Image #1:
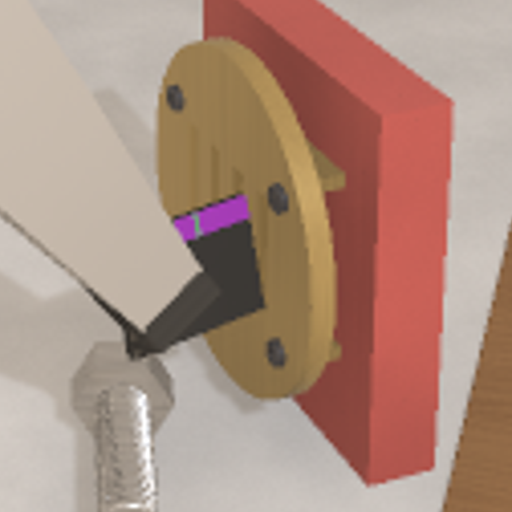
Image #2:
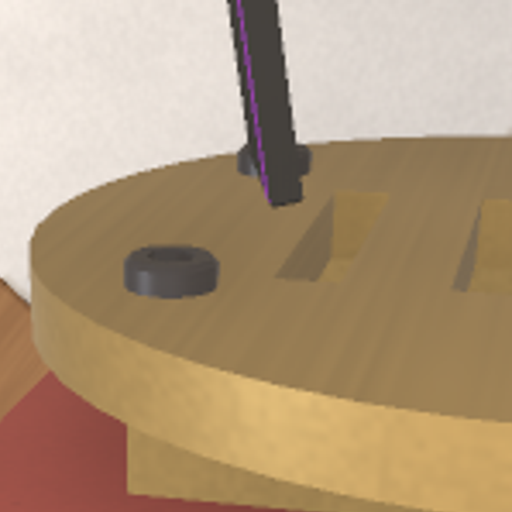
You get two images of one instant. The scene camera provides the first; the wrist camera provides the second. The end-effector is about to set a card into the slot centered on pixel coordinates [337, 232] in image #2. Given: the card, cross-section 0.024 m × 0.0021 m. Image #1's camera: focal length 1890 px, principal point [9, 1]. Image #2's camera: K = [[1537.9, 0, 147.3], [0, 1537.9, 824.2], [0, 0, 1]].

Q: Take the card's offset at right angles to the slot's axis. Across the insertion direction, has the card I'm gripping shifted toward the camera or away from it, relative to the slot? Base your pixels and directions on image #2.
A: It has shifted toward the camera.
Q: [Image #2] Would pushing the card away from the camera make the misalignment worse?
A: No
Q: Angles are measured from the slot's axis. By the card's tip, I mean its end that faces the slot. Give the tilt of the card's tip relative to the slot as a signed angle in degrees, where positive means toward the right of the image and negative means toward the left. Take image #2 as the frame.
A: +11°
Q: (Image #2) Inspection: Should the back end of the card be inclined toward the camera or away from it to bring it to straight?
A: The back end should be inclined 3° toward the camera.
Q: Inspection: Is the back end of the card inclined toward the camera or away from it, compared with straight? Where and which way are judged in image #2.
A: The back end is inclined 3° away from the camera.
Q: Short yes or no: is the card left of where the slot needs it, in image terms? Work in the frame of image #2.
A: Yes
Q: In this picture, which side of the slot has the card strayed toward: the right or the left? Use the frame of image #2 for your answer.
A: It has strayed toward the left.
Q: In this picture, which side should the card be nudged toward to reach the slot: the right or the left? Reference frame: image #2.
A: It should be nudged toward the right.
